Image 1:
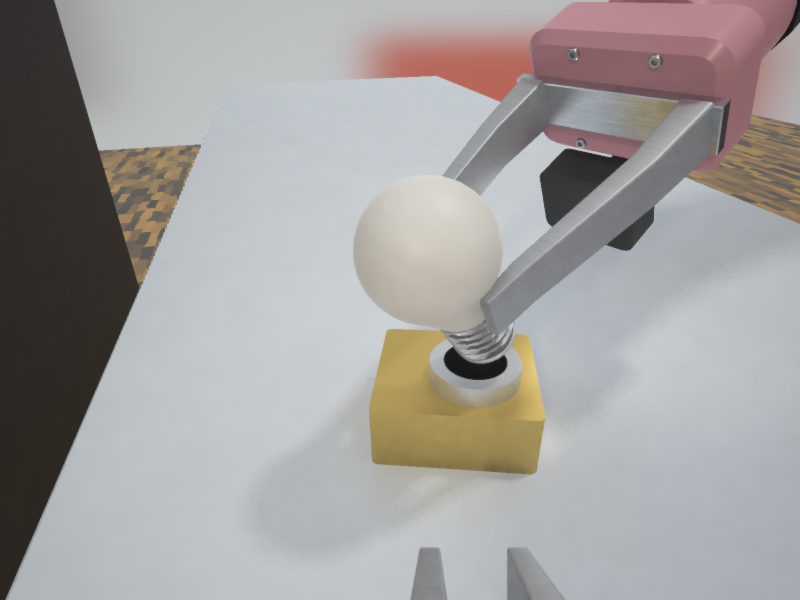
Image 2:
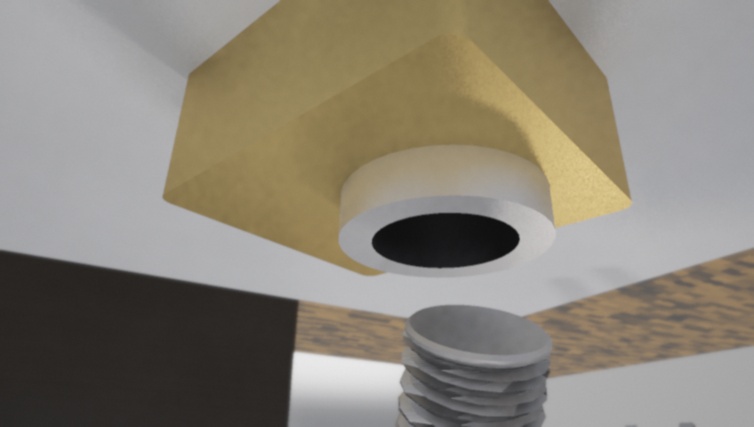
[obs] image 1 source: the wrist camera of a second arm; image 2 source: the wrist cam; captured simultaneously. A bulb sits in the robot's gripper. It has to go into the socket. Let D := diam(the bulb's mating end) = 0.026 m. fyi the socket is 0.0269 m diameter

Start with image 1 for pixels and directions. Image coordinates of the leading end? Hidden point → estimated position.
(485, 336)
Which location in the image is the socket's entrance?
(475, 360)
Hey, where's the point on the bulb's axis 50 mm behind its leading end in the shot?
(434, 262)
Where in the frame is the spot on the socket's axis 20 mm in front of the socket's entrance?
(478, 320)
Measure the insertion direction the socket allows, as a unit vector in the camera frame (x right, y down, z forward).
[0.01, 0.87, 0.49]
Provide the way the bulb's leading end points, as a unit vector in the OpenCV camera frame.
[0.45, 0.55, 0.71]
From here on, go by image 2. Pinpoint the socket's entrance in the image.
(444, 243)
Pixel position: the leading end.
(477, 326)
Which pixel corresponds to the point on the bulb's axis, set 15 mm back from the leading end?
(469, 407)
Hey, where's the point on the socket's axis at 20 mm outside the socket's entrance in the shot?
(448, 354)
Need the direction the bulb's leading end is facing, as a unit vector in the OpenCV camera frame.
[0.07, -0.99, -0.16]
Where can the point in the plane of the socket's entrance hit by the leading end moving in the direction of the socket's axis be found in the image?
(472, 246)
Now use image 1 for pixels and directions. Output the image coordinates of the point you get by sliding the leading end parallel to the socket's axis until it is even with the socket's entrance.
(483, 366)
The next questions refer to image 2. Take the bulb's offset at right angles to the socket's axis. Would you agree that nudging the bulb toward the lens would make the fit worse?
No
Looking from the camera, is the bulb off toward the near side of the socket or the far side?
Far side
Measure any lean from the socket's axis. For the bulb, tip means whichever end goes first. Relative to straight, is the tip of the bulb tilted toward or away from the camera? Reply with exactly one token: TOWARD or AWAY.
TOWARD
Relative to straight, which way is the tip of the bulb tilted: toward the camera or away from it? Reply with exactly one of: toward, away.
toward
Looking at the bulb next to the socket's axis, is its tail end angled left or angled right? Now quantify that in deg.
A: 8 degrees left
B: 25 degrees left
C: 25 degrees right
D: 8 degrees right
A
